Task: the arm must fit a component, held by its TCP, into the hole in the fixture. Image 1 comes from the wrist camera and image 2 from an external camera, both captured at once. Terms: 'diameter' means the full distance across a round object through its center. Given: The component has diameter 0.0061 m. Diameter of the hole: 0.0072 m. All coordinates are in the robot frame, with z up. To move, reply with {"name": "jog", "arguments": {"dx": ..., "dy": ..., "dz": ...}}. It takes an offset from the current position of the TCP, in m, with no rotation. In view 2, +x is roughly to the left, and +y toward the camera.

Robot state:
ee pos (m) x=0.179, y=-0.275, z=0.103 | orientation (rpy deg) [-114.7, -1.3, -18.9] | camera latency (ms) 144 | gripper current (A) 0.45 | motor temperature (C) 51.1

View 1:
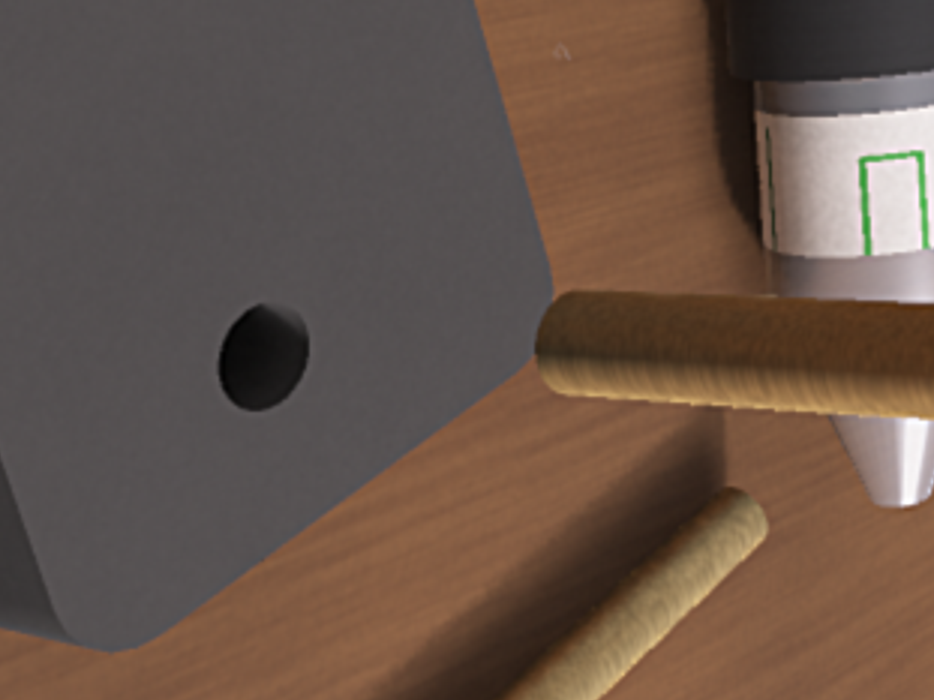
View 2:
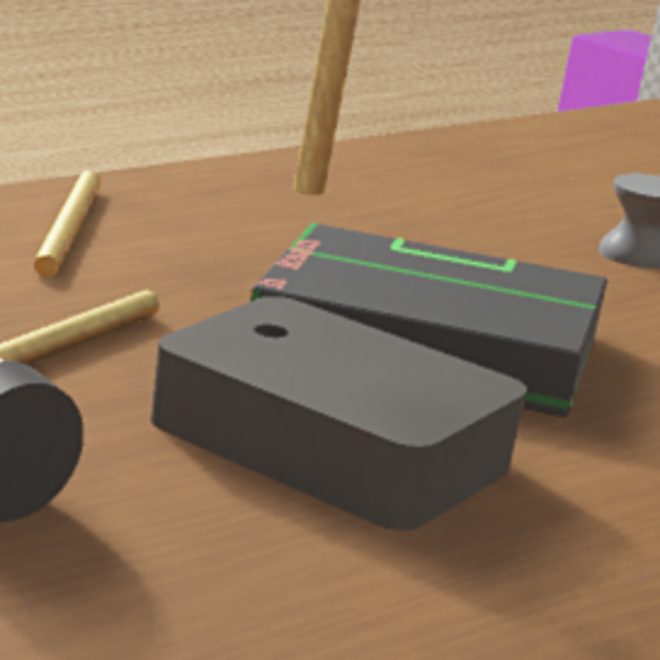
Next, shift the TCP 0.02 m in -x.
{"name": "jog", "arguments": {"dx": -0.020, "dy": 0.000, "dz": 0.000}}
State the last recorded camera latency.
144 ms
